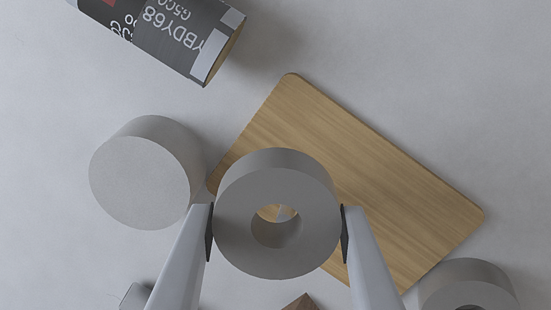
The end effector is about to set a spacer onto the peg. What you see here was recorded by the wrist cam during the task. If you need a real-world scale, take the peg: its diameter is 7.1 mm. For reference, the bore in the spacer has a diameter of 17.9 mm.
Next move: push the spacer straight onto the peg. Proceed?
Not yet. Swing the spacer's back end 8.6 deg to the left and 3.9 deg away from the viewer, pivoting on its leading end. Shift the spacer 4.9 mm to the right and 17.1 mm away from the viewer. Then guide it straight on.
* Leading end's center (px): [277, 202]
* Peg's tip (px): [284, 221]
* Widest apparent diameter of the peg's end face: 17 px
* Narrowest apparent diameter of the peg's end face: 14 px
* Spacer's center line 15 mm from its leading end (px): [276, 223]
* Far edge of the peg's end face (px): [282, 228]
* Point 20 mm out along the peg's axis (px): [276, 249]
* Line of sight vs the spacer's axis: 28.9 deg
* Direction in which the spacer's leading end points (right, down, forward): [0.01, -0.40, 0.91]
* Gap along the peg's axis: 14.8 mm
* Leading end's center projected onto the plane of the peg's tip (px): [283, 183]
